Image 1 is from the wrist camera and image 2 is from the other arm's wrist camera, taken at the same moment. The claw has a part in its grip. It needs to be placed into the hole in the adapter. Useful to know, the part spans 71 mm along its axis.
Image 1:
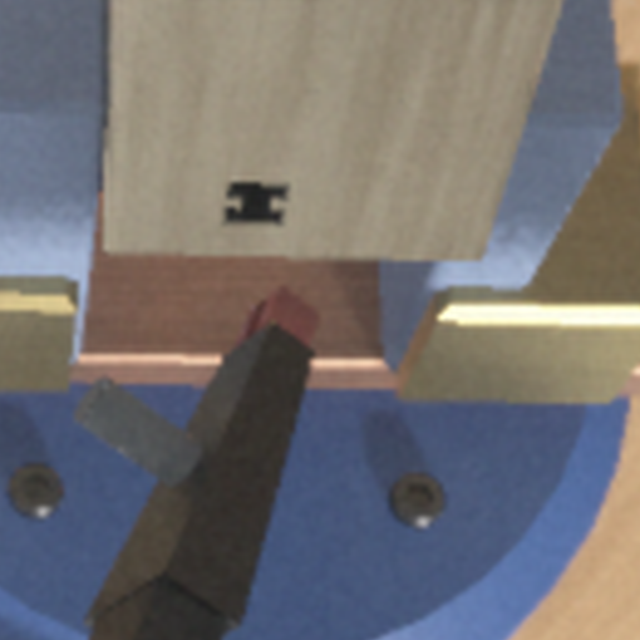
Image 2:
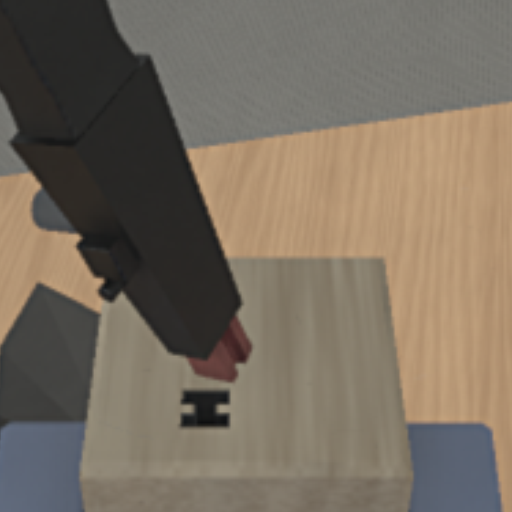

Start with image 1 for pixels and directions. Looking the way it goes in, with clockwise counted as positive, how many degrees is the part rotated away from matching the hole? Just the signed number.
+29.1
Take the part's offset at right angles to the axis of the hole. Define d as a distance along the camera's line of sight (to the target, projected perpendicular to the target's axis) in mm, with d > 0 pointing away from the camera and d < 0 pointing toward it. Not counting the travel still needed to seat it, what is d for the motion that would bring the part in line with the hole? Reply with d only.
-2.2
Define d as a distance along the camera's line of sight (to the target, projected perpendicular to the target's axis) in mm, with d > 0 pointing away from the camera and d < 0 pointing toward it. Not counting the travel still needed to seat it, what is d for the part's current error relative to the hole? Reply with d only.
2.2
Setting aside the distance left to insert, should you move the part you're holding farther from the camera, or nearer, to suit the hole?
Nearer
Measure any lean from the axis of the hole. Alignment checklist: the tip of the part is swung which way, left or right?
right
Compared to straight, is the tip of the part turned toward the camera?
No
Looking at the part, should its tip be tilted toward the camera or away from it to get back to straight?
toward
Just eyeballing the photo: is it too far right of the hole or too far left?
It's too far right.
